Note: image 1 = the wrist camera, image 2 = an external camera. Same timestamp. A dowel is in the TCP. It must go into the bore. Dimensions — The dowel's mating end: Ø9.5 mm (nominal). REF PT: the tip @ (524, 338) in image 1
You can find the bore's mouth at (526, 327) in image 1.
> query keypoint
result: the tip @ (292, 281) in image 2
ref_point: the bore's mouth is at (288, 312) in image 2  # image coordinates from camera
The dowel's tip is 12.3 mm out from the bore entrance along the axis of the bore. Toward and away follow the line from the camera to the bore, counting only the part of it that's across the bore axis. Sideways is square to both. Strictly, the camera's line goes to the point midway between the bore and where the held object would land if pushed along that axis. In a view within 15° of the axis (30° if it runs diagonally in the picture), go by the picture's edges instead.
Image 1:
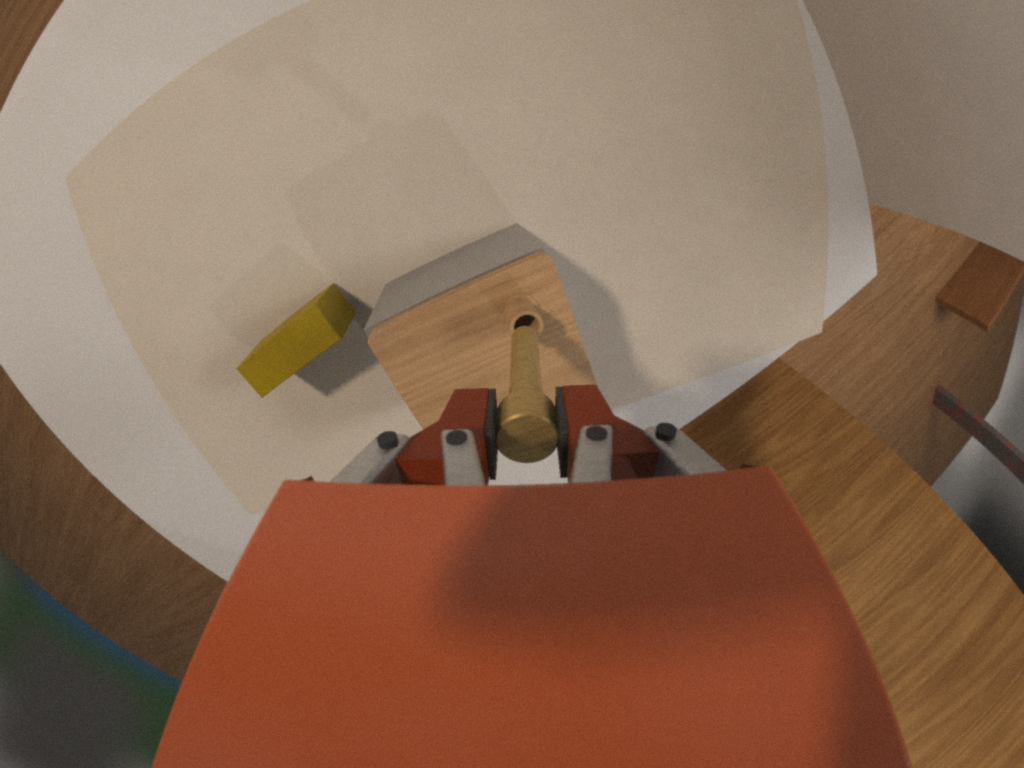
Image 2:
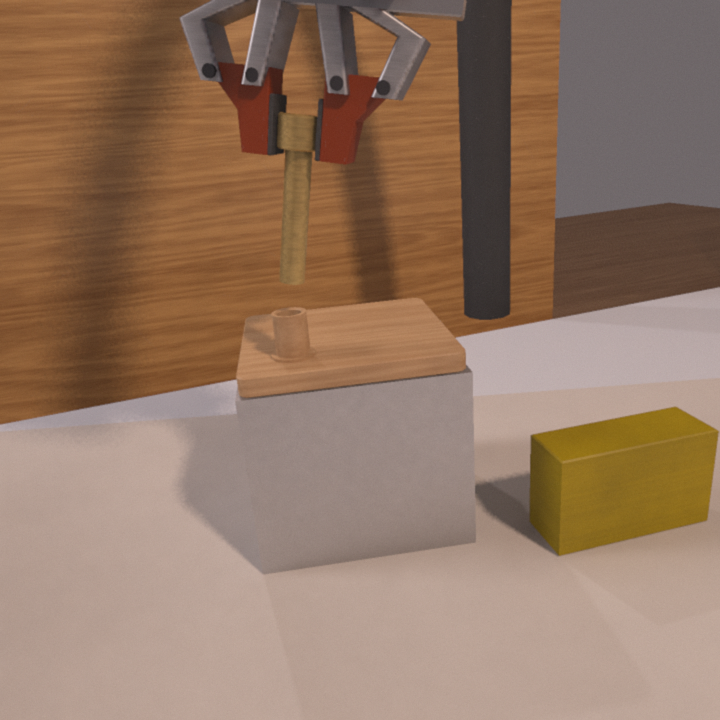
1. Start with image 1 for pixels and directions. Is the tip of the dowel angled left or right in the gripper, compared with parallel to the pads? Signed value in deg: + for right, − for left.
0
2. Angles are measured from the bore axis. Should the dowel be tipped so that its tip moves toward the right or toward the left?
Its tip should move toward the left.
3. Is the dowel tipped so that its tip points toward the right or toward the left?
Its tip points toward the right.
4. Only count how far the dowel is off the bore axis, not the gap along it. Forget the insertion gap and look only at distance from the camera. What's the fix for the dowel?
Move it away from the camera.
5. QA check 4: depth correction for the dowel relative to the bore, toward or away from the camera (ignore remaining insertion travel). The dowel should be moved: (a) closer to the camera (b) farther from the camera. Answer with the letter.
b
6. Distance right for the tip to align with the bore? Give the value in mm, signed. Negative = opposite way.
3
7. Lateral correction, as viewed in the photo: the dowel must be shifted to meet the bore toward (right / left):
Right
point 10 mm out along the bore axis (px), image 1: (531, 337)
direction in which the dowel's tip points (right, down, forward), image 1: [0.02, -0.51, 0.86]
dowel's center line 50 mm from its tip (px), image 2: (299, 141)
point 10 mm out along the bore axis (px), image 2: (285, 286)
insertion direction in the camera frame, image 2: [0.08, 0.94, 0.34]
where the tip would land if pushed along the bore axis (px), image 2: (295, 312)
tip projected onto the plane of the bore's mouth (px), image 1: (518, 325)
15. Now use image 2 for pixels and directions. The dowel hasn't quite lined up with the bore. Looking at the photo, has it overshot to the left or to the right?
It has overshot to the right.
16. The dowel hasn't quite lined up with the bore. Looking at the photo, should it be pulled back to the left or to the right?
It should be pulled back to the left.
